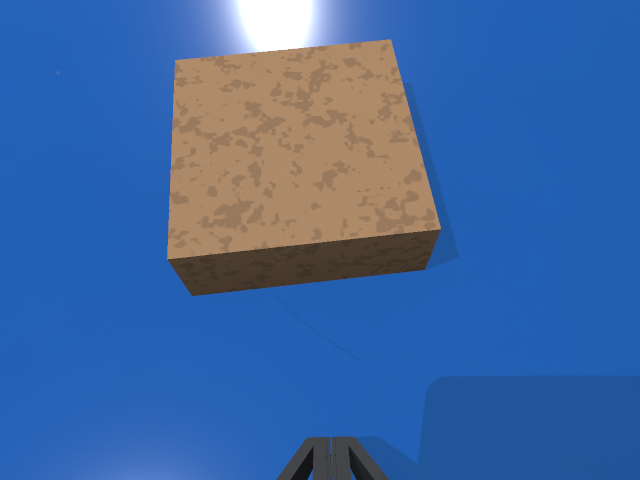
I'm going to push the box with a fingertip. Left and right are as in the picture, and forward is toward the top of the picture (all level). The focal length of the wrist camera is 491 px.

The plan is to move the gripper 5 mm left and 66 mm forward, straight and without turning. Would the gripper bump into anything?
Yes.

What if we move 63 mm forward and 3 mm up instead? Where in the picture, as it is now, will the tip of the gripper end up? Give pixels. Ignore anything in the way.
[328, 189]
